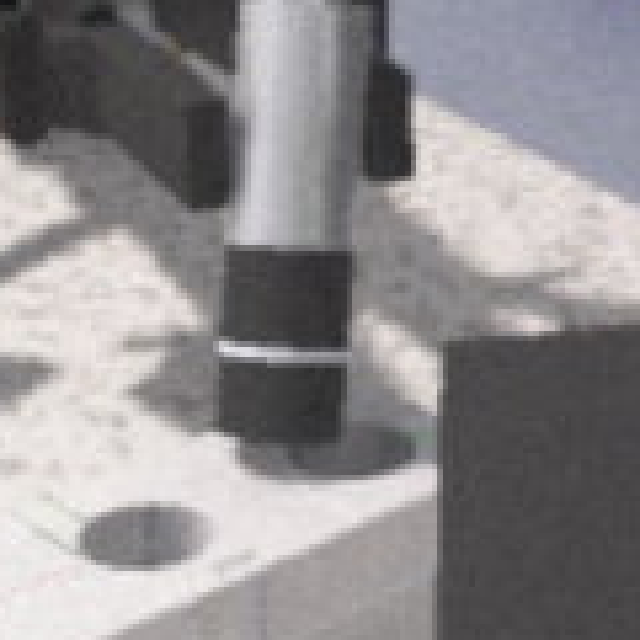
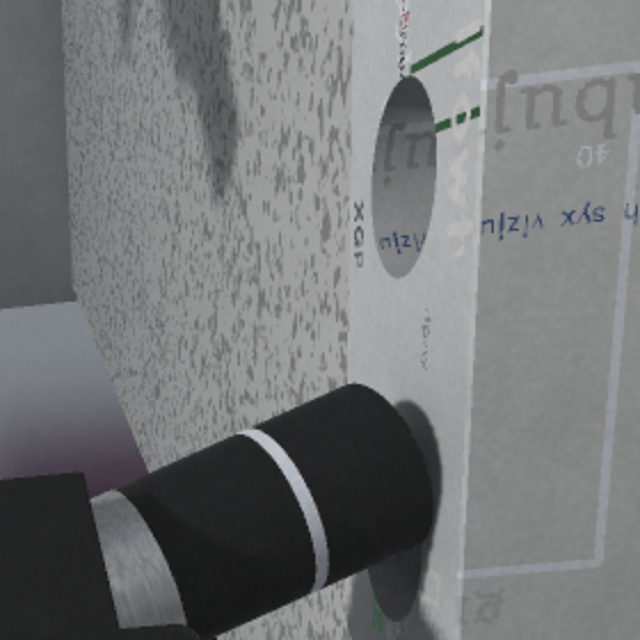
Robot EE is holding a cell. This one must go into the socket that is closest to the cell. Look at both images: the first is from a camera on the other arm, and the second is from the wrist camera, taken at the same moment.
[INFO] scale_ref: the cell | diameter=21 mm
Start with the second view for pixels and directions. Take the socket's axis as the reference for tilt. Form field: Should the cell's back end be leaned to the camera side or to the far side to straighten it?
The back end should be leaned 9° to the far side.

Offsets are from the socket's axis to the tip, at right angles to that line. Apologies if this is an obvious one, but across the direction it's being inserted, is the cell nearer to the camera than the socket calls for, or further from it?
nearer

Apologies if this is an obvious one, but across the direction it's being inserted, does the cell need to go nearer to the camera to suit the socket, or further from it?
further

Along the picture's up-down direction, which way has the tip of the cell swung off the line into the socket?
Upward

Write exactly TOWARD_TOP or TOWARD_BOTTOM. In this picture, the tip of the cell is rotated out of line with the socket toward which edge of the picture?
TOWARD_TOP

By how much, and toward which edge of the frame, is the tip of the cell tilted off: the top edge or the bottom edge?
19° toward the top edge

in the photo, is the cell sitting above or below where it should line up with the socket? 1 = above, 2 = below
1

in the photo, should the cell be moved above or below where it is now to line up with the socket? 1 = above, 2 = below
2

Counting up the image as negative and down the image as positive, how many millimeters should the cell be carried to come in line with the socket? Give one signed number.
+8.8 mm
